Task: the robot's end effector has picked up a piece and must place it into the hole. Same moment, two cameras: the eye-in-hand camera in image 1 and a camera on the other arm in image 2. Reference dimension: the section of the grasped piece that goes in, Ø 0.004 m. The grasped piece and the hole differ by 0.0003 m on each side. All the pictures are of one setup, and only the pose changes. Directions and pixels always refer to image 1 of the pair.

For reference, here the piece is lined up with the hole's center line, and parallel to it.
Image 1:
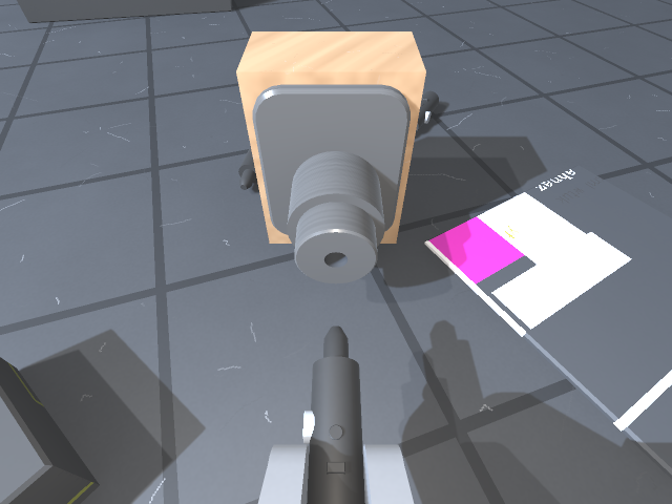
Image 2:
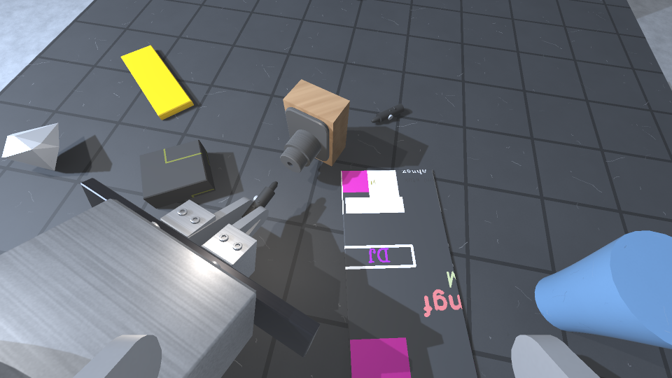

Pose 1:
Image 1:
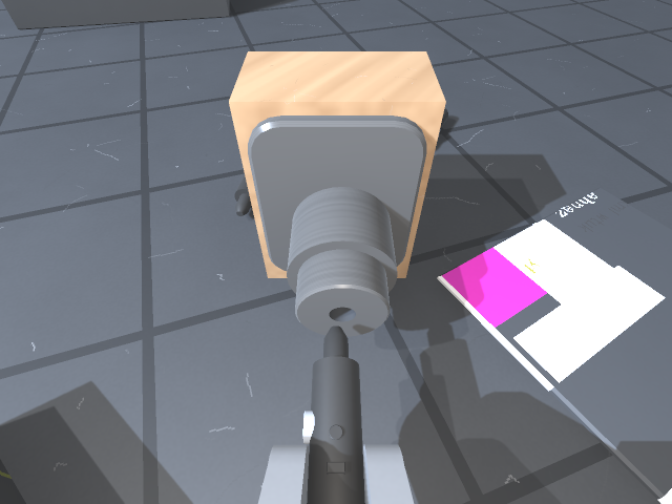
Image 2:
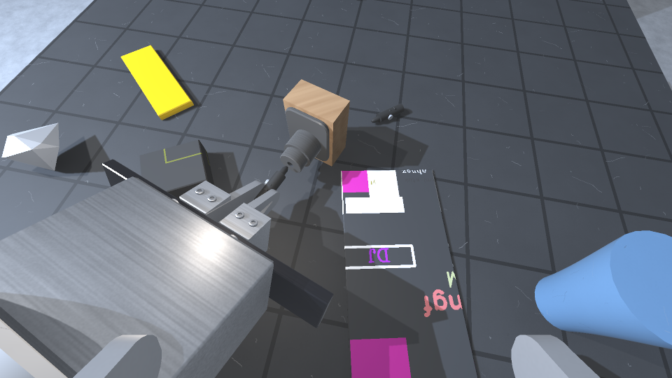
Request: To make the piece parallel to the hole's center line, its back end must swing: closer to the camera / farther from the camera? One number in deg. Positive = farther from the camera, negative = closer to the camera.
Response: 0
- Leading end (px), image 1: (335, 328)

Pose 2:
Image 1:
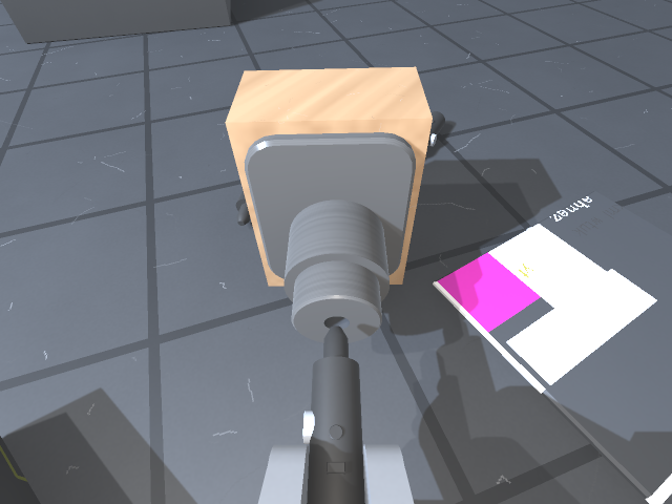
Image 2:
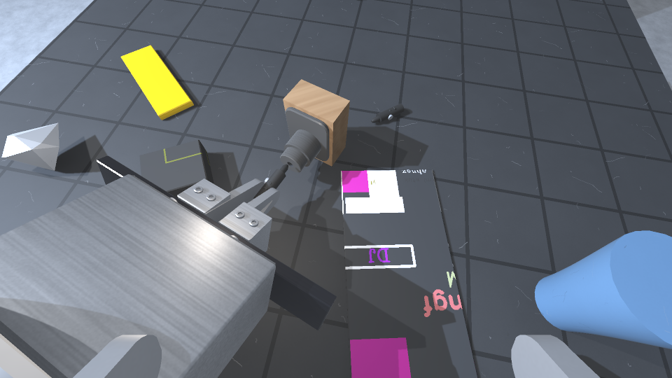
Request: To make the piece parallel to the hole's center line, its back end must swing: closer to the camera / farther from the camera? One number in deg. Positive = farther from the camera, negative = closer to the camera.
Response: 0
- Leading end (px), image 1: (335, 328)

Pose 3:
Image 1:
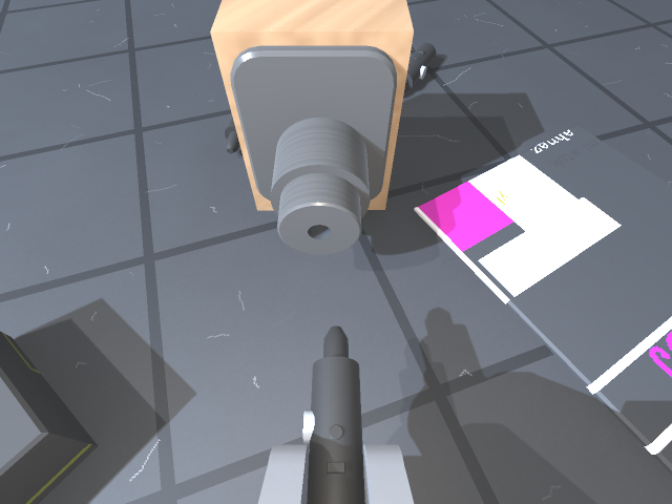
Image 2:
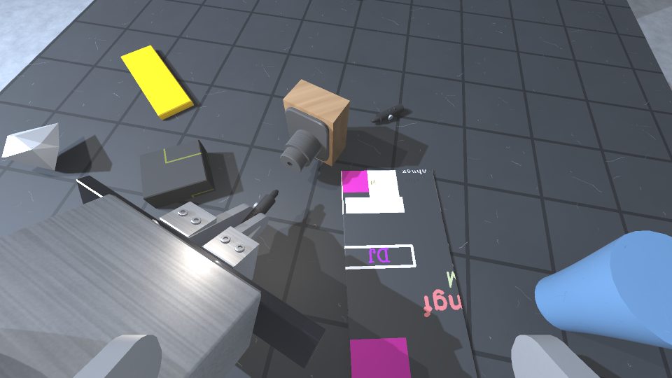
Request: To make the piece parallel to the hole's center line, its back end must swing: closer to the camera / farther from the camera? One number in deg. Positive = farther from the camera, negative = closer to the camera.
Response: 7
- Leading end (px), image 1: (335, 328)

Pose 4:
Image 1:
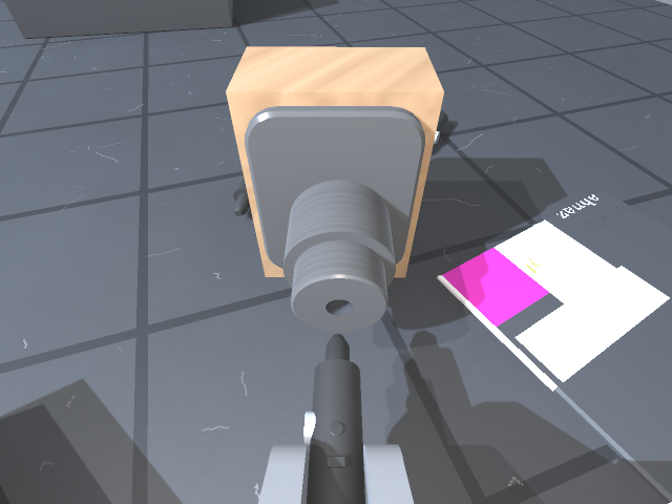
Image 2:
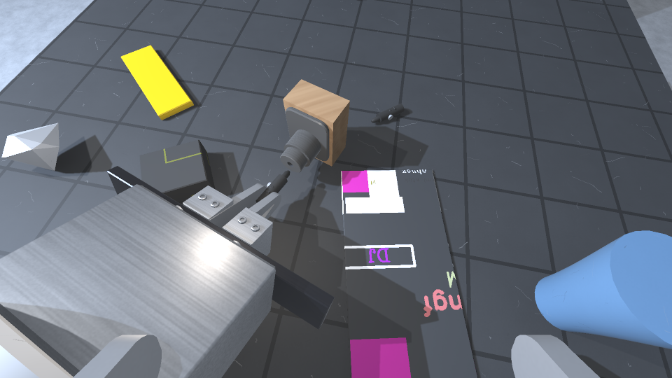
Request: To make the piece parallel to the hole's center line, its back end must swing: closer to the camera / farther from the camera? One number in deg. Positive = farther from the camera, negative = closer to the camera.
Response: 6
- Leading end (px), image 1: (337, 337)
